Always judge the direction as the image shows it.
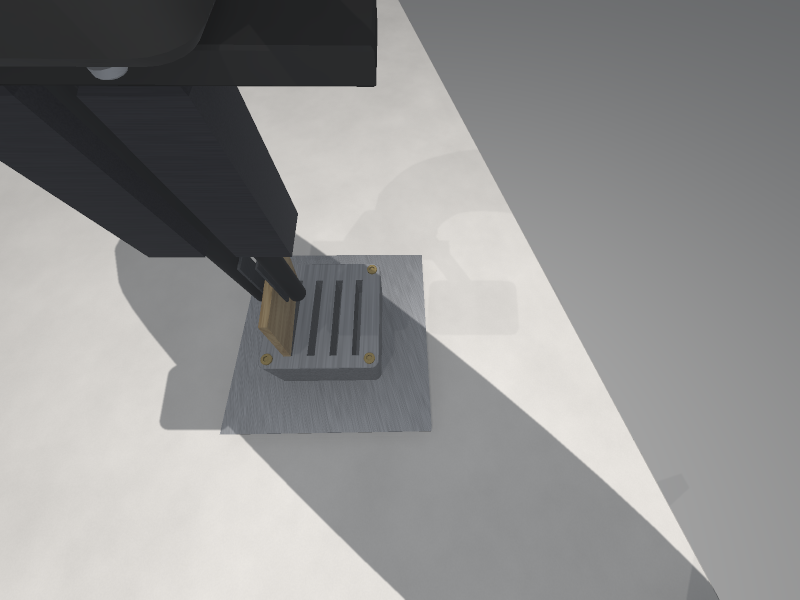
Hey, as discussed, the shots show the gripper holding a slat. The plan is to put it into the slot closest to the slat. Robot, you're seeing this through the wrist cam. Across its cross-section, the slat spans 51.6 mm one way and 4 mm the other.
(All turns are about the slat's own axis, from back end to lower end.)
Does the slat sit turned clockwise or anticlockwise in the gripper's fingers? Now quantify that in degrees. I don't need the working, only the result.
anticlockwise, 3 deg
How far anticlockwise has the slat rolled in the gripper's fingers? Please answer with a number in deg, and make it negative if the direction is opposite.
+3
